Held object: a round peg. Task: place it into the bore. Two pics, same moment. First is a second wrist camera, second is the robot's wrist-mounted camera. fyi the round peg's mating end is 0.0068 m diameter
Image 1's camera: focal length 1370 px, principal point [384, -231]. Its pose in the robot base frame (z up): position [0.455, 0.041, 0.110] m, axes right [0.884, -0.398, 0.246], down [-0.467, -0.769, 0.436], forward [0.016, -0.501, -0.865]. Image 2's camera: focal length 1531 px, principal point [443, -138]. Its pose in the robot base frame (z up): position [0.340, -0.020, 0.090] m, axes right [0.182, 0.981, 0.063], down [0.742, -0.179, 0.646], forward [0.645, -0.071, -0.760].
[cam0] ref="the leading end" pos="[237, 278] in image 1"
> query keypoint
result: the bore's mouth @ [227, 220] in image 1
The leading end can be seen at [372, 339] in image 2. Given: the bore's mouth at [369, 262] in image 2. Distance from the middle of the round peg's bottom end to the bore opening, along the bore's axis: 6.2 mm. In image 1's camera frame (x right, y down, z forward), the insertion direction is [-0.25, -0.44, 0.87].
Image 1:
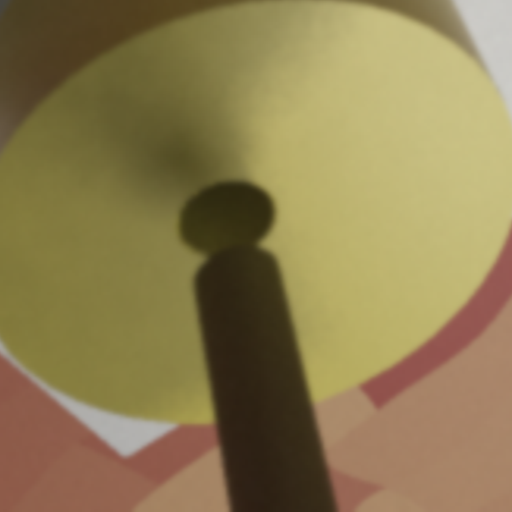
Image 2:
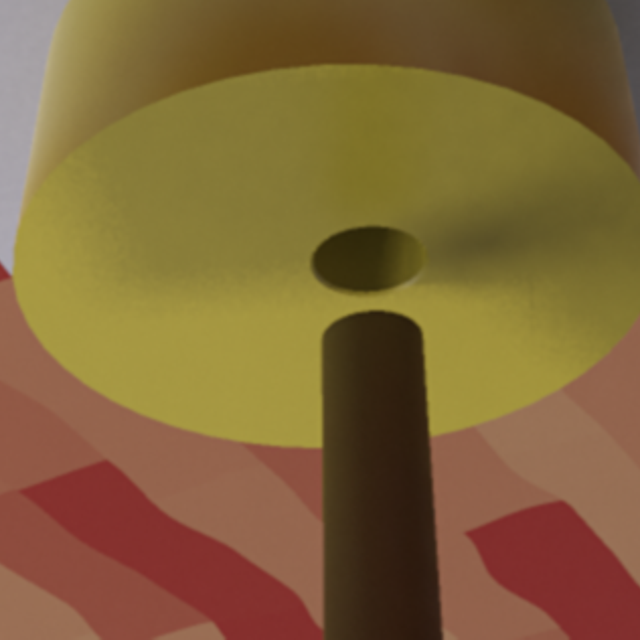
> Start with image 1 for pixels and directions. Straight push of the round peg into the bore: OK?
Yes. It's lined up and straight, so slide it straight in.
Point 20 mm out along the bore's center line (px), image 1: [269, 430]
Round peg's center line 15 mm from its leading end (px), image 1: [270, 444]
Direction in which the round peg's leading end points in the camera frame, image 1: [-0.25, -0.43, 0.87]
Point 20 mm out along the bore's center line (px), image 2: [378, 544]
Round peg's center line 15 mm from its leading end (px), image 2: [380, 562]
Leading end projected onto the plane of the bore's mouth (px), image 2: [370, 261]
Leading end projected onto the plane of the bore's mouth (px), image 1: [225, 220]
